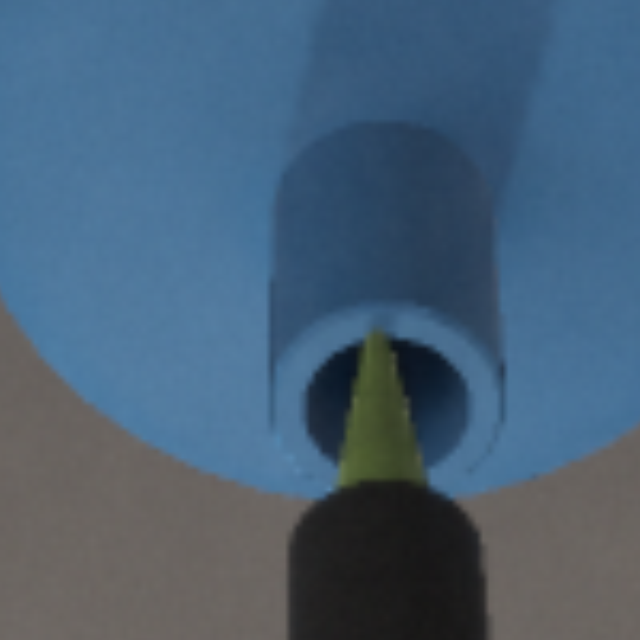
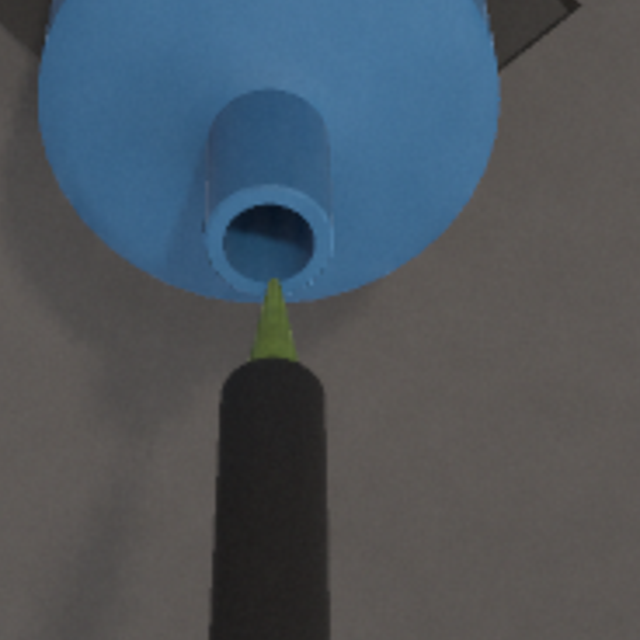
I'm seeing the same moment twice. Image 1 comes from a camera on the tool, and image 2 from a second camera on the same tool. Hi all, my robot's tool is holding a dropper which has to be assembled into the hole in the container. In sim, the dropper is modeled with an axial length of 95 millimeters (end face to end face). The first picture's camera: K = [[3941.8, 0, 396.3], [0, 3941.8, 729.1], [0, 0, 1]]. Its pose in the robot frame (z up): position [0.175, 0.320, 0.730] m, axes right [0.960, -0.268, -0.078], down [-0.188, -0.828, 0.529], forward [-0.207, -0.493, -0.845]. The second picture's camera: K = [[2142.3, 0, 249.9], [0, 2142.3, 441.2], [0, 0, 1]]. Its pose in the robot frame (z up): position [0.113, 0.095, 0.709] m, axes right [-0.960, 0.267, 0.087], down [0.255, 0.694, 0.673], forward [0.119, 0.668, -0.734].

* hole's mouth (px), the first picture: x=387, y=408
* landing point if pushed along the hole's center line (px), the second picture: x=274, y=282
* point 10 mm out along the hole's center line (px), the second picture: x=269, y=297
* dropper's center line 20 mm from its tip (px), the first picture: x=384, y=551
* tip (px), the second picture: x=274, y=283
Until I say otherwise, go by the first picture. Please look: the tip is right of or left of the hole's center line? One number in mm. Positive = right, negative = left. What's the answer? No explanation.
-0.5
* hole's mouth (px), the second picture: x=268, y=243
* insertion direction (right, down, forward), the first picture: [-0.01, -0.61, 0.79]
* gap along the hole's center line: 0.2 mm
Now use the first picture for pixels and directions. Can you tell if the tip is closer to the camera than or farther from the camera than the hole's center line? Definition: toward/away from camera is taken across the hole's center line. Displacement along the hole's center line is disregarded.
closer
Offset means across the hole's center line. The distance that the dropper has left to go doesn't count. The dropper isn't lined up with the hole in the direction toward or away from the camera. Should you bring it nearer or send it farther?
Farther
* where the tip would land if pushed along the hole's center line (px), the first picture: x=376, y=337
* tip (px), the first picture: x=376, y=338
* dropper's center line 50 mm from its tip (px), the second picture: x=270, y=603
